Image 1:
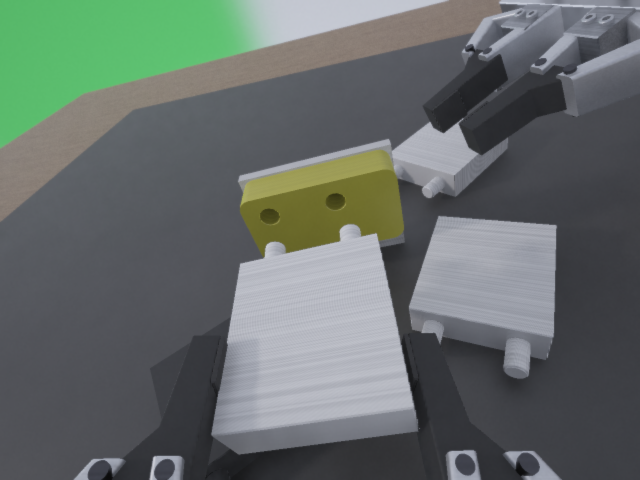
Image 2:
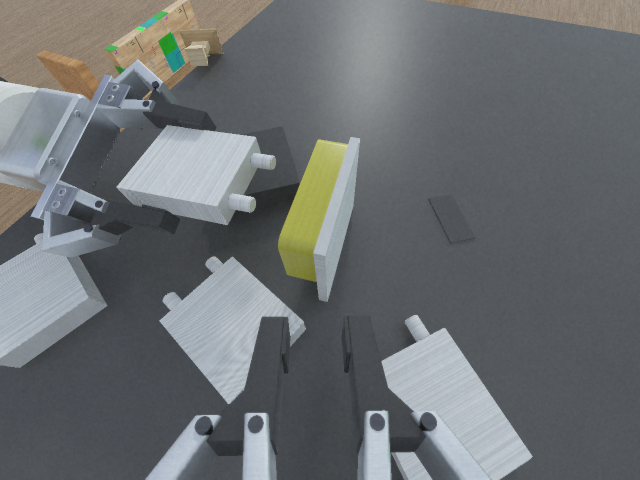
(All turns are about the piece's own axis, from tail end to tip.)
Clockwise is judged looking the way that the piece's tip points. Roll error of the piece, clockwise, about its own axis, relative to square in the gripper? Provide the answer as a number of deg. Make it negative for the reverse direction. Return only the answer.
-16
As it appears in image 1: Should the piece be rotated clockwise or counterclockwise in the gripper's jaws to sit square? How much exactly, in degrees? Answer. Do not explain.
Clockwise, 16°
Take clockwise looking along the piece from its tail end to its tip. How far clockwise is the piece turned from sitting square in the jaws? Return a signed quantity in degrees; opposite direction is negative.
-16
